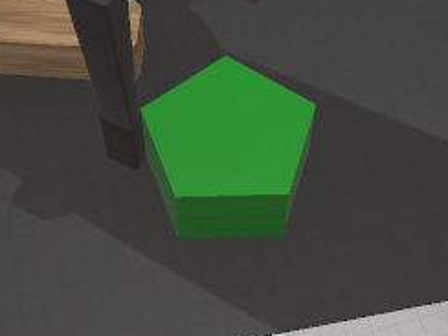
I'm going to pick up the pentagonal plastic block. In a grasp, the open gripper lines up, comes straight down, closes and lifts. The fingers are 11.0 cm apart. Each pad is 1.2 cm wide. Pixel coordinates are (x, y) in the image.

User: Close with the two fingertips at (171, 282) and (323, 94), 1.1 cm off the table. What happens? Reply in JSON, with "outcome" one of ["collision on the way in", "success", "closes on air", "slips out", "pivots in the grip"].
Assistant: {"outcome": "success"}
